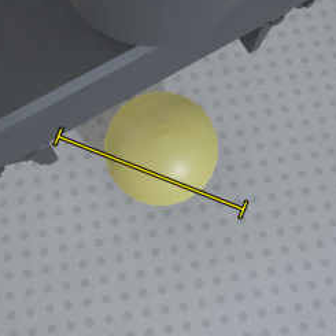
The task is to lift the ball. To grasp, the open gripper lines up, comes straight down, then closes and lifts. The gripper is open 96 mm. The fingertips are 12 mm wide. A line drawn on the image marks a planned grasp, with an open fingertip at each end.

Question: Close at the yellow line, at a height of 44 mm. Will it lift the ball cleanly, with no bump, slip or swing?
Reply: No.
